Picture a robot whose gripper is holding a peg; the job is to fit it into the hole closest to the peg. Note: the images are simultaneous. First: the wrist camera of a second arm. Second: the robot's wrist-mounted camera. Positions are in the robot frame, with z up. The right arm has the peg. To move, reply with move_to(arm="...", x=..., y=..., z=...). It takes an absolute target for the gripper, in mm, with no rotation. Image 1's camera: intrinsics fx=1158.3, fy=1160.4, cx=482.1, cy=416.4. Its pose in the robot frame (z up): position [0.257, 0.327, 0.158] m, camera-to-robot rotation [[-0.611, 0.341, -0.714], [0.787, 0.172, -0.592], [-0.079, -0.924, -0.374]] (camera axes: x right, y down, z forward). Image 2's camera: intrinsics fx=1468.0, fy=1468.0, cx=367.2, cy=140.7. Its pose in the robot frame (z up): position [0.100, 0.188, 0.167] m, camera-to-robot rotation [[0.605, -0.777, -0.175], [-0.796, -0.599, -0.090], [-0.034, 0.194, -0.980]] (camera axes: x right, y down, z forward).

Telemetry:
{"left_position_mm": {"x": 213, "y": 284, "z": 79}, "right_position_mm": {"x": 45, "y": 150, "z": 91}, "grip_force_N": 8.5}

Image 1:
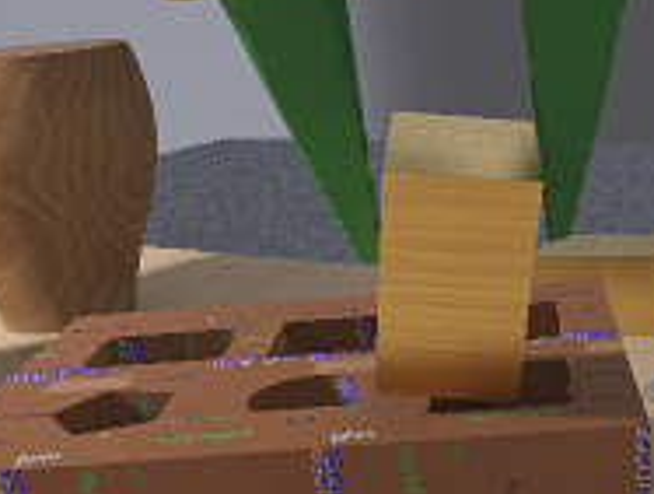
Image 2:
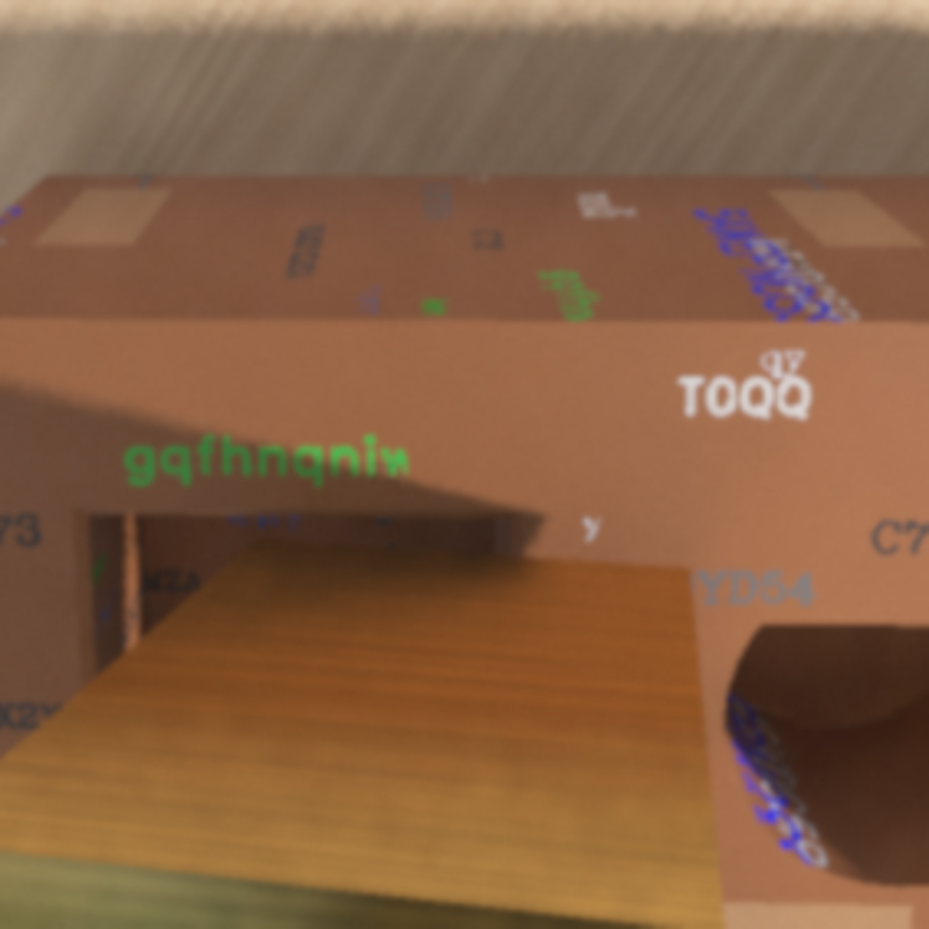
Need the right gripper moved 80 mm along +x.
move_to(arm="right", x=125, y=150, z=91)

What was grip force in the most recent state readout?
8.5 N

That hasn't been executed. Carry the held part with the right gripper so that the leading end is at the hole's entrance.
move_to(arm="right", x=37, y=161, z=84)
